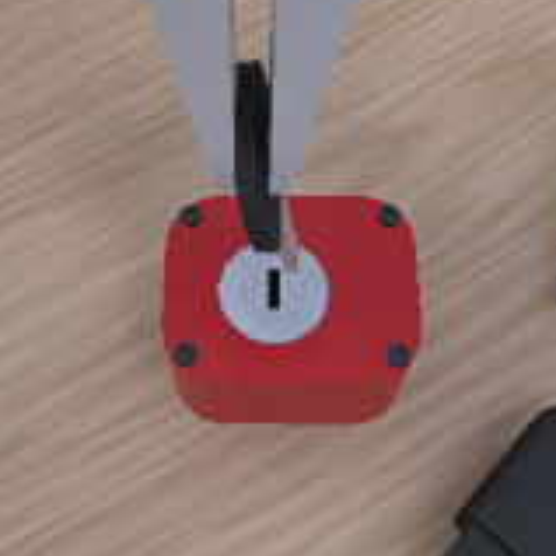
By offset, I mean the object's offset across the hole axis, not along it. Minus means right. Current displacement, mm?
-4 mm
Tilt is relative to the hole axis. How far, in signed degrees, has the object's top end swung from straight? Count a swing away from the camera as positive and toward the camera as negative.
-3°
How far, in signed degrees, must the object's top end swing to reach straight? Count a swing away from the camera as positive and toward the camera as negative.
+3°
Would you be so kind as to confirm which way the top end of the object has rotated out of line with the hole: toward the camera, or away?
Toward
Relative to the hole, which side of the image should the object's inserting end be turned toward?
Left
